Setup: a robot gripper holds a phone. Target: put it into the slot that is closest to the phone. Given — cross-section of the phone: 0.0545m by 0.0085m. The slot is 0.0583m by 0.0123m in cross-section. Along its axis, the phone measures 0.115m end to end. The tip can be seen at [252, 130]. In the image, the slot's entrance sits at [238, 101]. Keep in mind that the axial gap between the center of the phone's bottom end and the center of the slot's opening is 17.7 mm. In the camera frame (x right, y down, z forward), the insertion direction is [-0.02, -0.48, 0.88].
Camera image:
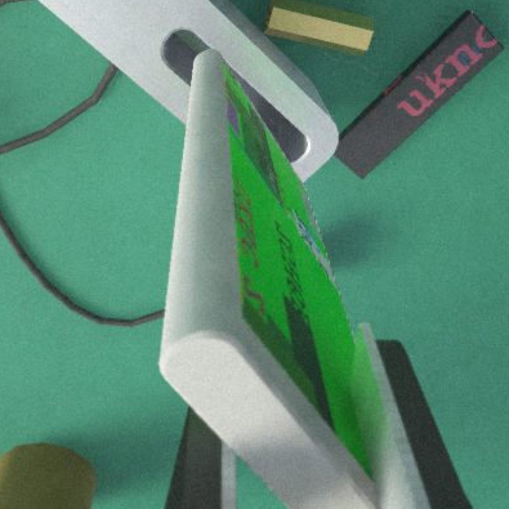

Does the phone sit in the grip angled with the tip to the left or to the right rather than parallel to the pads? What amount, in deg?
1 degree left

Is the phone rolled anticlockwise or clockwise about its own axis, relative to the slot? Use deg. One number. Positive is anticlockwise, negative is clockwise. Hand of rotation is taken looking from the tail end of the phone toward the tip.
-15

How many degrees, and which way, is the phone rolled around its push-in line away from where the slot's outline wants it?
15° clockwise.

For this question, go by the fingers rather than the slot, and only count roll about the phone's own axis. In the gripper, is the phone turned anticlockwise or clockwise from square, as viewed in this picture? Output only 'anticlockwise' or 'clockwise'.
anticlockwise

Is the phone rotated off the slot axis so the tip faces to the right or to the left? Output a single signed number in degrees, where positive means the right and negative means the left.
0

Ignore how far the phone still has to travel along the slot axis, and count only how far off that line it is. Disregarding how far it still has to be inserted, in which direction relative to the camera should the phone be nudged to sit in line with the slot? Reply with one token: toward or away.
toward

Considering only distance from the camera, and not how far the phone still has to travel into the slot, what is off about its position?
It is too far from the camera
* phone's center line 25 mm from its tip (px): [259, 165]
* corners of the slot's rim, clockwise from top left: [182, 22], [314, 145], [288, 169], [156, 53]
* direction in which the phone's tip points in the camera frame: [-0.02, -0.48, 0.88]
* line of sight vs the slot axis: 18 degrees
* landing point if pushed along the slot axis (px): [249, 111]
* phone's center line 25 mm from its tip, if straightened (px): [258, 165]
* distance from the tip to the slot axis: 0.49 cm
